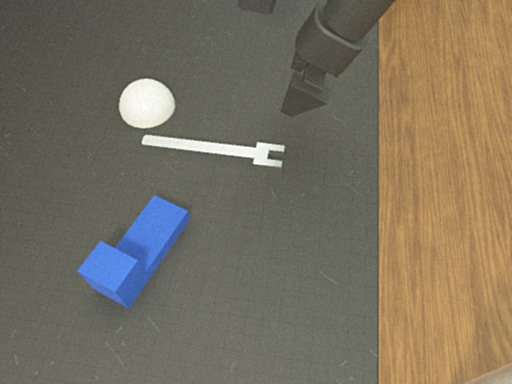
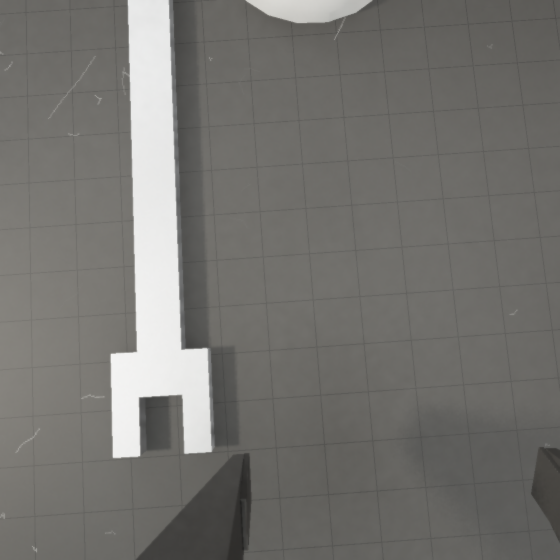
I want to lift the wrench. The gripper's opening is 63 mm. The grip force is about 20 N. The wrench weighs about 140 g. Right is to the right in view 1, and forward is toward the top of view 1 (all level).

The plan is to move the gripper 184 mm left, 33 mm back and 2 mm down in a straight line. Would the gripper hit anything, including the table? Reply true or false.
false
